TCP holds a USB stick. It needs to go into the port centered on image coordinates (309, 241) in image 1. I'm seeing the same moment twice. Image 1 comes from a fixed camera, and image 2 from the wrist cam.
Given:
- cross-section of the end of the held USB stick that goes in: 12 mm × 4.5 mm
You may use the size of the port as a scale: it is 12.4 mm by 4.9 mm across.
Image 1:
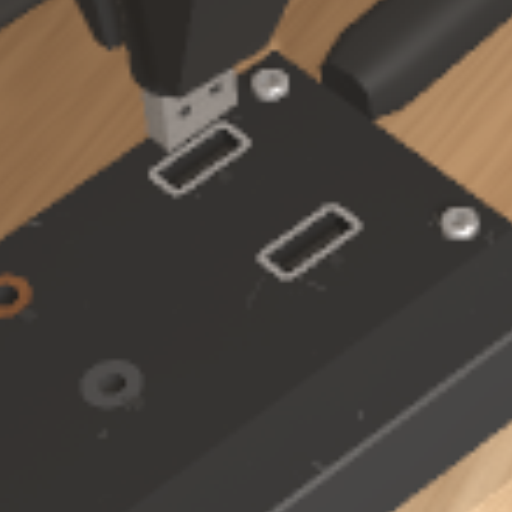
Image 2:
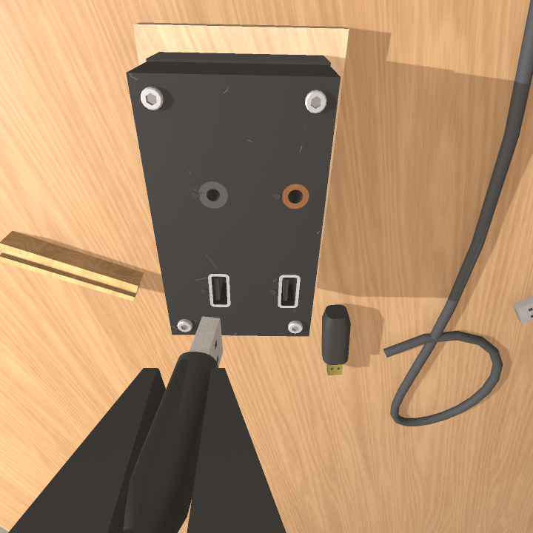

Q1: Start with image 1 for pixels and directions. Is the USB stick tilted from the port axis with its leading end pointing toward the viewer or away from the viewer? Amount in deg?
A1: away, 6.2 deg
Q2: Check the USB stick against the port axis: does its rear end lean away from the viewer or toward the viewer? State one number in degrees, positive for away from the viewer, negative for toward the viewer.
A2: -6.2
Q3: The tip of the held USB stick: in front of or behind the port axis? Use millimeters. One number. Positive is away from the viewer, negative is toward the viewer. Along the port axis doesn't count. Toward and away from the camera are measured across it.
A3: -5
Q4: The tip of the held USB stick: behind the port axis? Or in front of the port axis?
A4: in front
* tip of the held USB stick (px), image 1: x=192, y=118
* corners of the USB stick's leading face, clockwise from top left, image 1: x=146, y=134, x=215, y=84, x=238, y=103, x=169, y=153
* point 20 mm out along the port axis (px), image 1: x=289, y=139
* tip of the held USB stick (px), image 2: x=213, y=334
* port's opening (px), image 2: x=219, y=291
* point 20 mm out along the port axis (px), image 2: x=212, y=334
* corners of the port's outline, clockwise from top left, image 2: x=211, y=276, x=226, y=276, x=227, y=304, x=213, y=304
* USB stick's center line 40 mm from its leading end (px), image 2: x=155, y=512
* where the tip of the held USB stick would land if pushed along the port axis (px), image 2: x=224, y=260
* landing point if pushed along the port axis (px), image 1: x=229, y=283
